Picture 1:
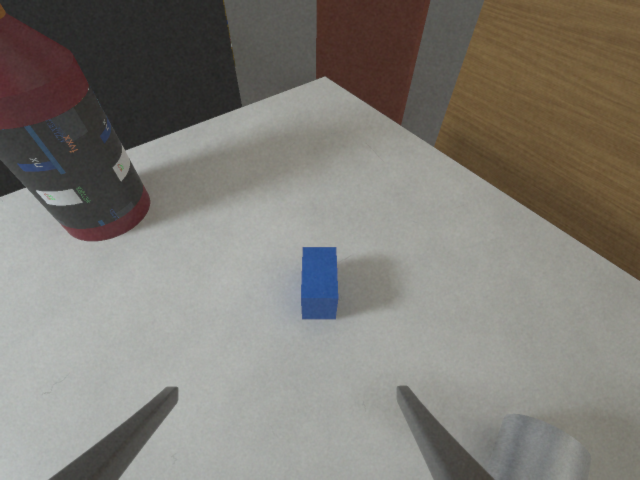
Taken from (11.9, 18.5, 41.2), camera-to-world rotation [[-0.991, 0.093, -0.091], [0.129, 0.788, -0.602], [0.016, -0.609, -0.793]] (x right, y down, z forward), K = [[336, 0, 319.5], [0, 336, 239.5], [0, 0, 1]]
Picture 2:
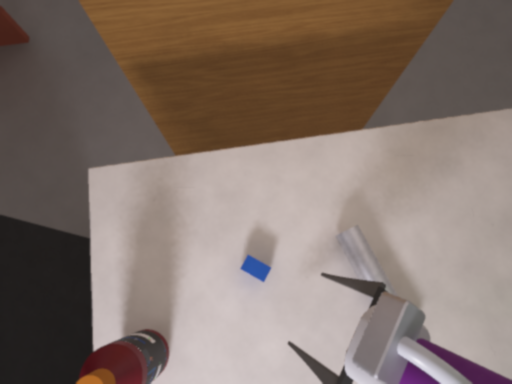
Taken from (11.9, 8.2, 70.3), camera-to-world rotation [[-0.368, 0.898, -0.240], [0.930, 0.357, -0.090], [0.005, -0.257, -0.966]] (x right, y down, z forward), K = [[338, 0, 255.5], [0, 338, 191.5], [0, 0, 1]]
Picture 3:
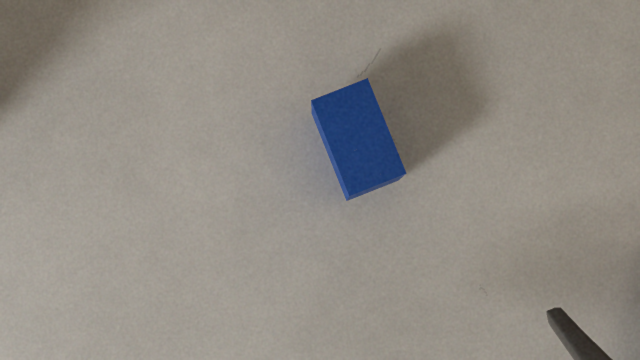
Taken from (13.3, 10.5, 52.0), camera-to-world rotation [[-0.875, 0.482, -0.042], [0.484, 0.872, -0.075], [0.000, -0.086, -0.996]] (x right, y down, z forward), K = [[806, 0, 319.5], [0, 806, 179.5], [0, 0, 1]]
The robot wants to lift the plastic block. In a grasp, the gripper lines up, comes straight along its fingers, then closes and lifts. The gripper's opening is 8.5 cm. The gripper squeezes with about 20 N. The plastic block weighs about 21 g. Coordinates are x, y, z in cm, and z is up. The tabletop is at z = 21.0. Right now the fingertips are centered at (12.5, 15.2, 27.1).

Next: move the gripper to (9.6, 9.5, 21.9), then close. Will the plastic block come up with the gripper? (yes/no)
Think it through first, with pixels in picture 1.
Open fingertips: (263, 312) and (399, 312)
Their height above the table: 0.9 cm
Way in: clear.
The fingers overlap it by 0.6 cm from their tips.
They meet a corner or a slope.
That's too steep for friction to hold.
Answer: no
